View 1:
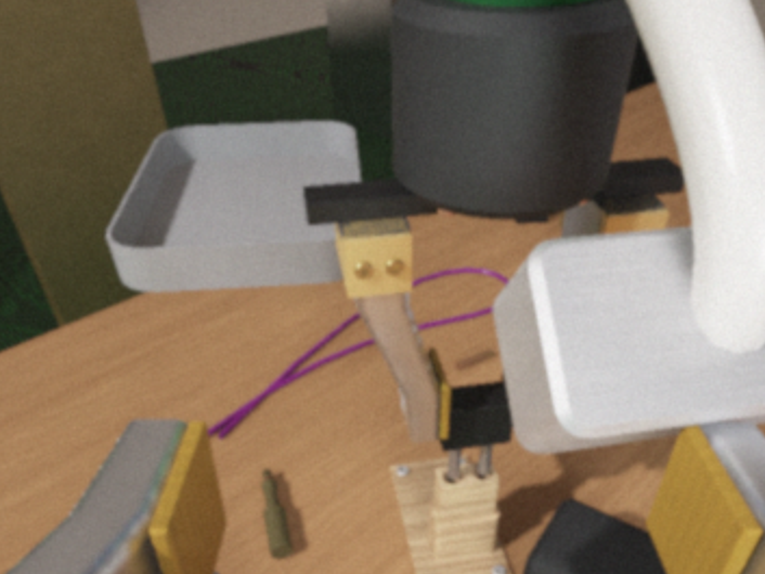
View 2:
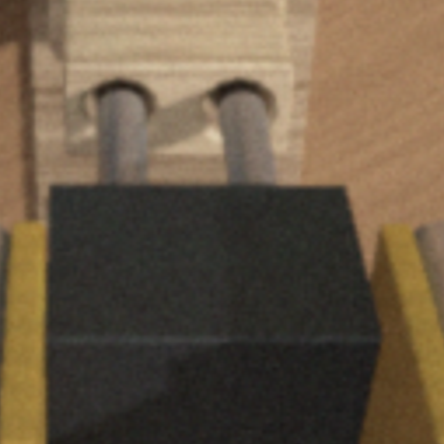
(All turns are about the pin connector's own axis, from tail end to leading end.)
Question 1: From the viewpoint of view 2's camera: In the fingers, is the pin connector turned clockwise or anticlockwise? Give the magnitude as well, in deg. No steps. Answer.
0°
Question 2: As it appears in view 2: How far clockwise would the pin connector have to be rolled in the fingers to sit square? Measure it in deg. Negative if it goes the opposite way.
0
